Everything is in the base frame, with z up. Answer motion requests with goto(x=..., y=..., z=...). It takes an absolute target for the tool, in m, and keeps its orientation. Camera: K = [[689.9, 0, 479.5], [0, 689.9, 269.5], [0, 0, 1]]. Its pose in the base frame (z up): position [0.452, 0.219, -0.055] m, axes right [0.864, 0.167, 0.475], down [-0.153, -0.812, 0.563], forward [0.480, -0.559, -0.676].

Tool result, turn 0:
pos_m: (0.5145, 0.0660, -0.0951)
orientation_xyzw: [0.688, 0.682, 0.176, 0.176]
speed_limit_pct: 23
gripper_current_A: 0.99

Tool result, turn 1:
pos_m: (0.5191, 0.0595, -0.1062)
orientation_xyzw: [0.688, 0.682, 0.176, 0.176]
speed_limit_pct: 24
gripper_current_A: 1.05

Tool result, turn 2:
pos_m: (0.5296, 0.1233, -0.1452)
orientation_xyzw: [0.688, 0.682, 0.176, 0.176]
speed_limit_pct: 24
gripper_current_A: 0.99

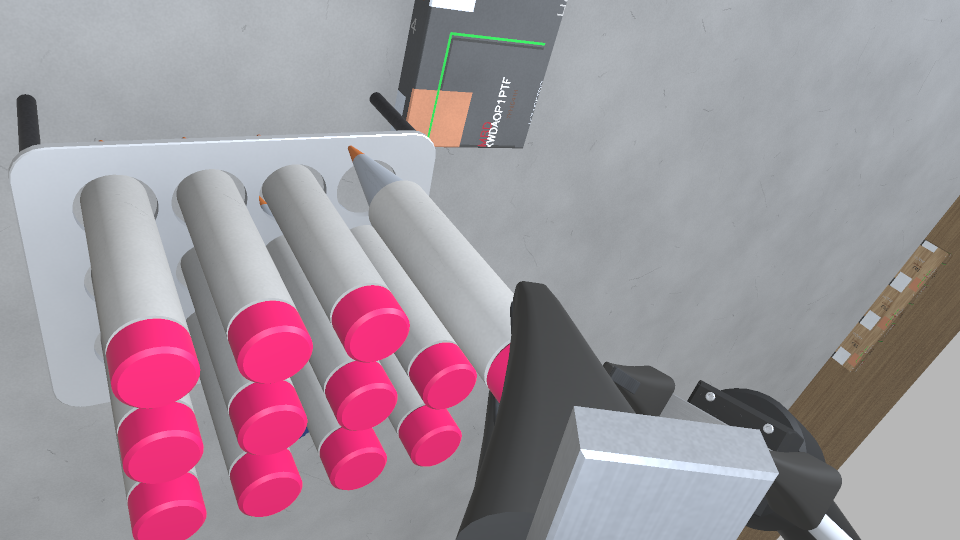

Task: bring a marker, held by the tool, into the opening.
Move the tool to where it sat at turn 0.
goto(x=0.5145, y=0.0660, z=-0.0951)
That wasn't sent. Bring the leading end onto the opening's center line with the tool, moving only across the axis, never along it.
goto(x=0.5374, y=0.1069, z=-0.1452)
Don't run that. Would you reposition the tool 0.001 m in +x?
goto(x=0.5306, y=0.1233, z=-0.1452)
